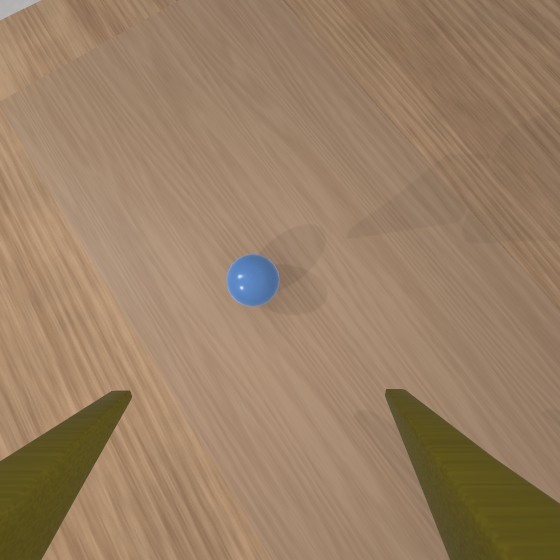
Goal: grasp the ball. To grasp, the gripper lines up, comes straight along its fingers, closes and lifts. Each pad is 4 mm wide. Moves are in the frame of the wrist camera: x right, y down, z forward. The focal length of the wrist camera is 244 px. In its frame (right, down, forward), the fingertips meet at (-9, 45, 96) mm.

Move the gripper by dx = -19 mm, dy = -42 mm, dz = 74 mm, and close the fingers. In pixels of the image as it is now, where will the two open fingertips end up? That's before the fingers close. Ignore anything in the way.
(168, 283) and (311, 282)

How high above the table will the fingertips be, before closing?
19 mm

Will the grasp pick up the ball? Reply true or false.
true
